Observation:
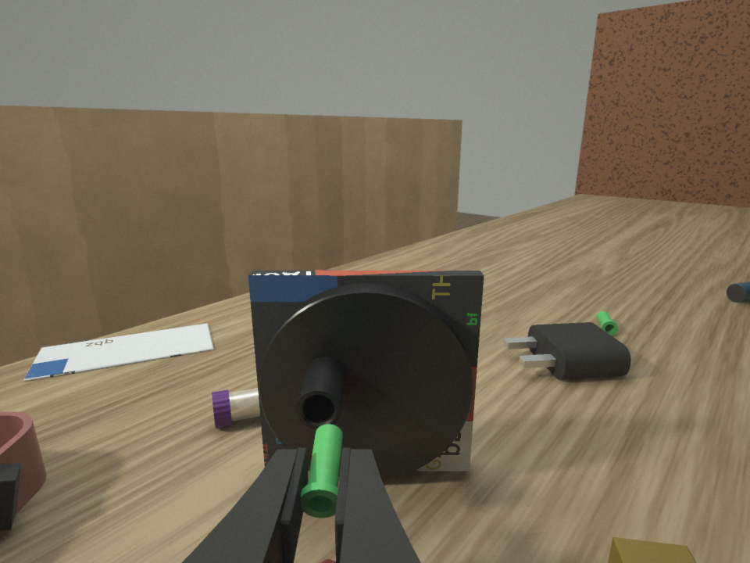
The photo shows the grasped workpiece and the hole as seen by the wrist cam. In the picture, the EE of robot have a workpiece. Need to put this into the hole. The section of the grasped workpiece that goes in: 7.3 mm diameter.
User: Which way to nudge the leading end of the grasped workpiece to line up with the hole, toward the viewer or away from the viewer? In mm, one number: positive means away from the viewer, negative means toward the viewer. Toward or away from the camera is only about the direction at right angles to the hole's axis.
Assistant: 0

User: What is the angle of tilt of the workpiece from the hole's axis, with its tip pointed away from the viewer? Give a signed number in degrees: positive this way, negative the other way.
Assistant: -10

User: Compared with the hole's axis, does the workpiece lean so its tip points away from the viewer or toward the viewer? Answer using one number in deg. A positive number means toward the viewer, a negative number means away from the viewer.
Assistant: 10
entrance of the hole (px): (318, 410)
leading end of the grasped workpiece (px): (329, 434)
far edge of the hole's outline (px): (316, 424)
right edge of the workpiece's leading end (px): (342, 436)
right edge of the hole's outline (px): (334, 413)
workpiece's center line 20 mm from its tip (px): (321, 499)
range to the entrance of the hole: 14.1 cm
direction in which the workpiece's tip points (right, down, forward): [0.01, -0.47, 0.88]
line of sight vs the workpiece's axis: 46°
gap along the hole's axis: 10 mm
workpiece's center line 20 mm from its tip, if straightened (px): (320, 488)
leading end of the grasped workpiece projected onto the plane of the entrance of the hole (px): (332, 413)
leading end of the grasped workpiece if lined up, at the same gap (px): (314, 431)
